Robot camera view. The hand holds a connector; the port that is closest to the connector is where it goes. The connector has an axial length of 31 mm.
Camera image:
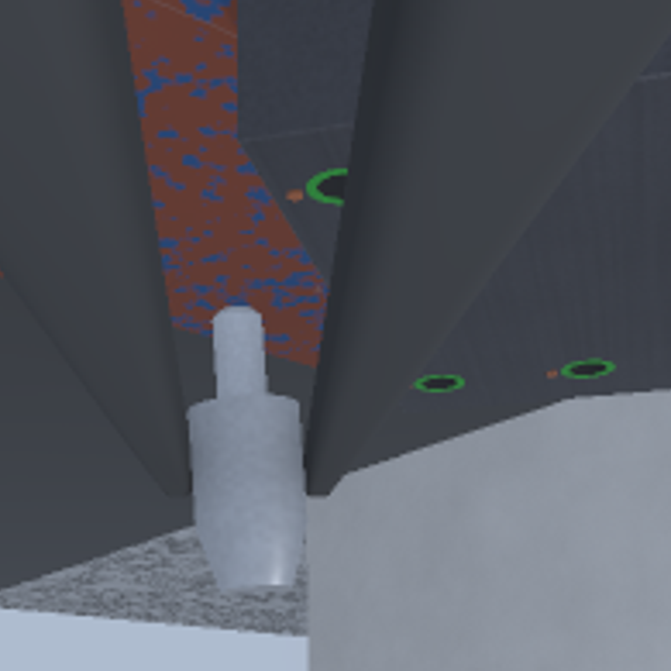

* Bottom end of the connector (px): (236, 311)
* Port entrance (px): (343, 186)
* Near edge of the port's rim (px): (344, 173)
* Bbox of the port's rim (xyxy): [317, 173, 369, 198]
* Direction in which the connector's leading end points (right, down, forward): [-0.07, -0.99, 0.07]
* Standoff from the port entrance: 18 mm
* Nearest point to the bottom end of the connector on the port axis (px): (344, 334)
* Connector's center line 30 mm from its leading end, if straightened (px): (236, 577)
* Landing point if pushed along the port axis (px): (236, 156)
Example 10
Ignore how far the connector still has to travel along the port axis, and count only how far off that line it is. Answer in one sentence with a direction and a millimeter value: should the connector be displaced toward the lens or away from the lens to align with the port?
It should be displaced 7 mm away from the lens.
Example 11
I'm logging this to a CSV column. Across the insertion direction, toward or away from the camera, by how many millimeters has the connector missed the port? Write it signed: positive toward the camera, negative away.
7
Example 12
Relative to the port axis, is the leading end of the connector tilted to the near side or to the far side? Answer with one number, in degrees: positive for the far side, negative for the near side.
-4
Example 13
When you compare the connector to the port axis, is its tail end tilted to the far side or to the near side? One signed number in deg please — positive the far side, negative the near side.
+4
